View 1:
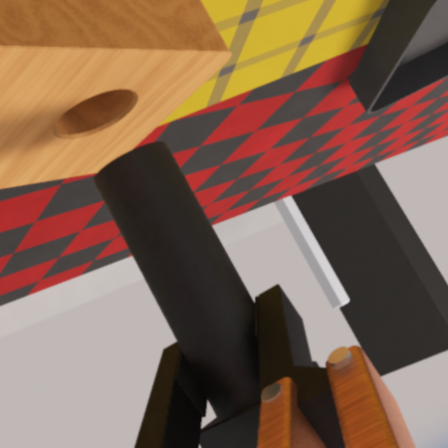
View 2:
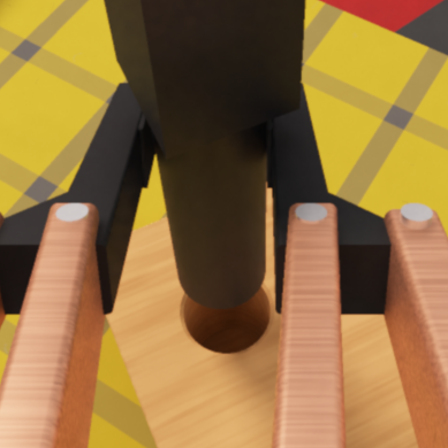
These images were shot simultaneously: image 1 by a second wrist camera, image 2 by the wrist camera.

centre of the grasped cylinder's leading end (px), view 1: [130, 162]
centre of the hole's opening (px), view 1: [96, 114]
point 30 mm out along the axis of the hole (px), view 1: [144, 209]
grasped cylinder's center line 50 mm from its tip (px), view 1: [218, 325]
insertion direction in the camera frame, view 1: [-0.47, -0.85, 0.24]
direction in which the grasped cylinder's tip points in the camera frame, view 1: [-0.49, -0.85, 0.19]
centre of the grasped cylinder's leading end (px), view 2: [221, 268]
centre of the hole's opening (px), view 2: [227, 309]
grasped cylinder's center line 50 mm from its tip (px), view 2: [211, 151]
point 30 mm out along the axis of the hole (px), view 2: [223, 260]
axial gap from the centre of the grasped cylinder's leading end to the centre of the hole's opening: 1.53 cm
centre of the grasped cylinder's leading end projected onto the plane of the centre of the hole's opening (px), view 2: [223, 292]
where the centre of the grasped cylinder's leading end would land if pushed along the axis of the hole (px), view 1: [107, 116]
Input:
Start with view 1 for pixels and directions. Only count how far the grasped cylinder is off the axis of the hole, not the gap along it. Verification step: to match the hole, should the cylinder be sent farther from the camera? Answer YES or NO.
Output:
NO
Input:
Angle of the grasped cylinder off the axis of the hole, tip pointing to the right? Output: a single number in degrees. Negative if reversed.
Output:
-1
